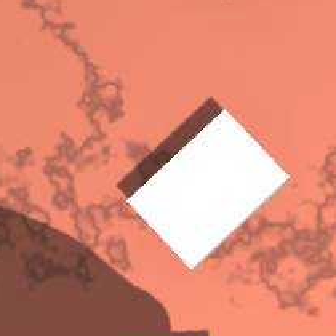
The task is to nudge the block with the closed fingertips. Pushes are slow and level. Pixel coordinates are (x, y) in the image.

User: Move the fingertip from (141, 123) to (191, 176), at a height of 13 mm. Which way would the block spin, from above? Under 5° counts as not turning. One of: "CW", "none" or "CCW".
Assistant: none
